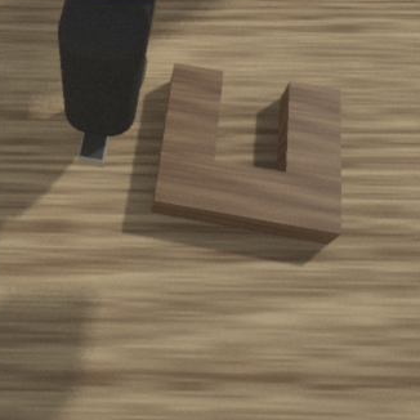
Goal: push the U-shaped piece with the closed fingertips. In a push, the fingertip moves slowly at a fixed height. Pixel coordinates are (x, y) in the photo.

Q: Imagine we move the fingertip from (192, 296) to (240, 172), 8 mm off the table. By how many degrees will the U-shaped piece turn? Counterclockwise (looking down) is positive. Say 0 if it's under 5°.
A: 0
